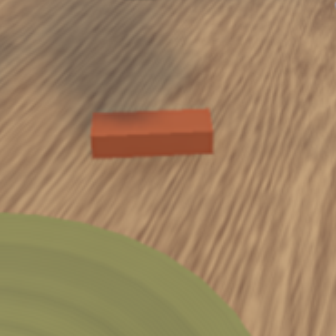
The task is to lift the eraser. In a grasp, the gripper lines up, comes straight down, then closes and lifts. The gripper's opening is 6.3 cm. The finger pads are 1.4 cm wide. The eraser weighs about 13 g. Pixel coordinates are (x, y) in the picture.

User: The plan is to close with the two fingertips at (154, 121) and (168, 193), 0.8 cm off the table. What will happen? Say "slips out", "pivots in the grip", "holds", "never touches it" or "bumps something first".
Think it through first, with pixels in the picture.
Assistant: Way in: a finger hits the eraser at (167, 111).
Answer: bumps something first
